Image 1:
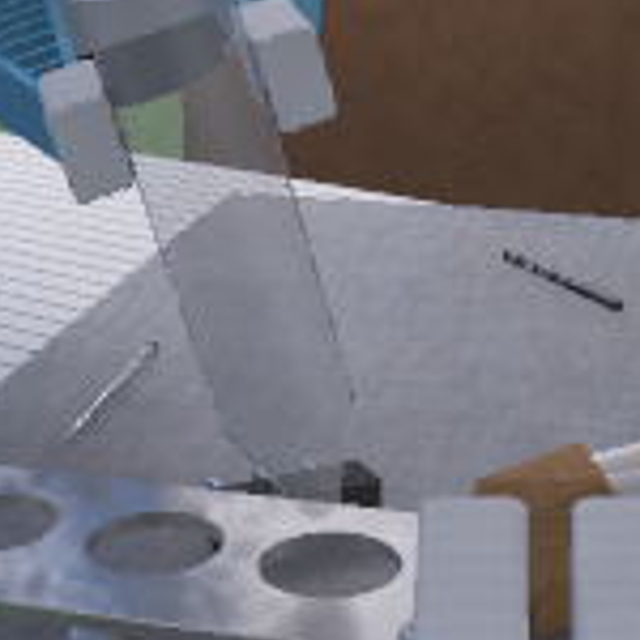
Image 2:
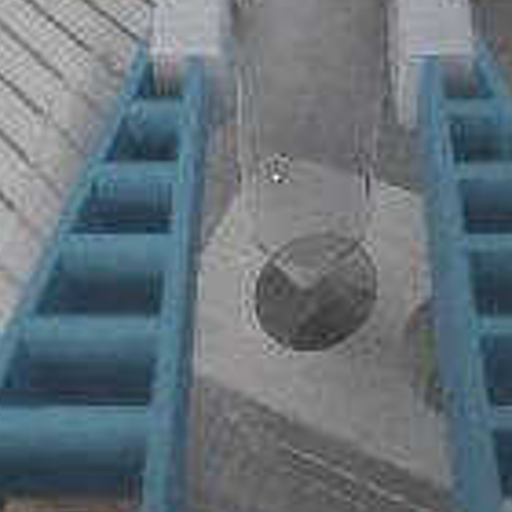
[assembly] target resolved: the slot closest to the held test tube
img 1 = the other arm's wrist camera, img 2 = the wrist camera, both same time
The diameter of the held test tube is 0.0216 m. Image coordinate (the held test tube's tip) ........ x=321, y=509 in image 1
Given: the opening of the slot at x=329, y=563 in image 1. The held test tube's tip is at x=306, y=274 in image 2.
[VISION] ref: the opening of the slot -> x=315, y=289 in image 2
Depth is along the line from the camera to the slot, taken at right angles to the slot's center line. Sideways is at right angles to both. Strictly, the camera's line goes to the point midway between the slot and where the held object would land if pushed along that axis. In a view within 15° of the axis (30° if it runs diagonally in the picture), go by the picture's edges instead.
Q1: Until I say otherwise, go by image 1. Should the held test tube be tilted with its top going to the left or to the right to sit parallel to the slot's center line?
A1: Right
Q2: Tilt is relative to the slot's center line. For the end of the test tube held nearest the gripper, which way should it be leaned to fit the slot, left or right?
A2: right
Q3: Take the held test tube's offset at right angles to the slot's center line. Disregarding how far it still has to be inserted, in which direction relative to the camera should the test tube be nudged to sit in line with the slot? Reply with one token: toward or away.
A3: toward
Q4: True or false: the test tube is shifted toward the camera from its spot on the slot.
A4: False
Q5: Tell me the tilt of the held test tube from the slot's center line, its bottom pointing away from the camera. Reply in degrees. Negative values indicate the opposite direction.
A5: 7
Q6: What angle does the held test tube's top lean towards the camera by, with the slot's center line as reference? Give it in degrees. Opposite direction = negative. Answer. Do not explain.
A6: 7
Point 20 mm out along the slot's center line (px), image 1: x=327, y=451
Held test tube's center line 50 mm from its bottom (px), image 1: x=231, y=235
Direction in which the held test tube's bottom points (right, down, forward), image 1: [0.21, 0.80, 0.56]
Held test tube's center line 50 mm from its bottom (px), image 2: x=308, y=90
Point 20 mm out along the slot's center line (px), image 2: x=285, y=236
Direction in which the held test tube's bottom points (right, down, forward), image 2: [0.00, 0.74, 0.67]
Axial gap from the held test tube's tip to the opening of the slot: 9 mm
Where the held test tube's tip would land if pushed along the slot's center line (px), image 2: x=319, y=298
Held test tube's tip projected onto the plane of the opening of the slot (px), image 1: x=323, y=559
